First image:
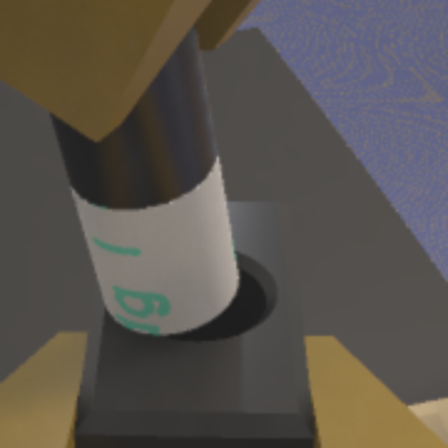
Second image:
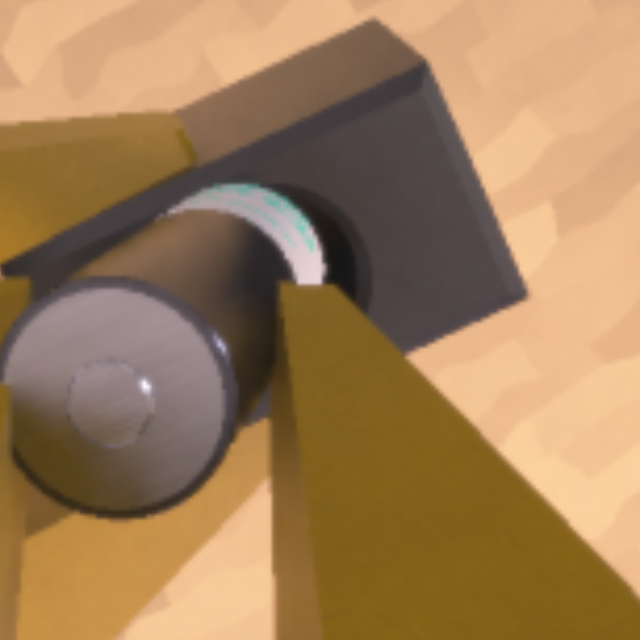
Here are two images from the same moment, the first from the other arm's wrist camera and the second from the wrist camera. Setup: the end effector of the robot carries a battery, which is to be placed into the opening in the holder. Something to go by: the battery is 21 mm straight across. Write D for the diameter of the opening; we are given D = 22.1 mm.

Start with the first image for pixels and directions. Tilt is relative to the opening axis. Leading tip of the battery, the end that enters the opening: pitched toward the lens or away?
Away
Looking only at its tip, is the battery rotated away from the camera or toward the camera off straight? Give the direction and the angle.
Away from the camera, 8°
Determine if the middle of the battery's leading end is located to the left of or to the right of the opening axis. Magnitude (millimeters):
left, 4.1 mm
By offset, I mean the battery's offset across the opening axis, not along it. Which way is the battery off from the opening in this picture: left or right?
left
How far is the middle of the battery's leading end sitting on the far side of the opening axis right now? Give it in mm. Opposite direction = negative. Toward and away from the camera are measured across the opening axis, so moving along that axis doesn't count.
-2.6
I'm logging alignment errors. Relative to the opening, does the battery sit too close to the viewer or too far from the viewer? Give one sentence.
It sits too close to the viewer.
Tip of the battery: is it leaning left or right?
Right.
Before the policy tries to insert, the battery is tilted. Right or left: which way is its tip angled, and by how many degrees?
Right, 9 degrees
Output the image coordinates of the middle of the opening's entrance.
(197, 290)
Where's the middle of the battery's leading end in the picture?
(170, 285)
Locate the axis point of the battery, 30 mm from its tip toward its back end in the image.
(134, 128)
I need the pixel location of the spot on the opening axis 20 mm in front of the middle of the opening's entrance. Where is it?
(199, 180)
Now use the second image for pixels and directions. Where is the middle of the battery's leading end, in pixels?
(237, 269)
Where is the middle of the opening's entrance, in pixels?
(270, 284)
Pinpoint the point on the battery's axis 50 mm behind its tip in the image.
(158, 352)
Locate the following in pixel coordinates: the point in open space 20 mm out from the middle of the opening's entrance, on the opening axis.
(281, 328)
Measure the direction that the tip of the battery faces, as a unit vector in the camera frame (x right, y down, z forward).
[0.24, -0.15, 0.96]
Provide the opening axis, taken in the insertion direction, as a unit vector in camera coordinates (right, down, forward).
[0.05, -0.23, 0.97]
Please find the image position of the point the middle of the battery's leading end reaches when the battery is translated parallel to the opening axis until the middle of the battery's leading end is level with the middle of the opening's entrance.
(237, 264)
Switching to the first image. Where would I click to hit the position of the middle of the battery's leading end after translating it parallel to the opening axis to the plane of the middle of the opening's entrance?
(170, 300)
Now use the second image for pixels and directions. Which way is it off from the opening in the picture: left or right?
Left
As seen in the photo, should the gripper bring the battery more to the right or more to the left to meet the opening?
It should bring it more to the right.
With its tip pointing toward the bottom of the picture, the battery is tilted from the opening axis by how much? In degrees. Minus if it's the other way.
5
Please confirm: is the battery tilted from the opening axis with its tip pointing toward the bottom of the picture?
yes
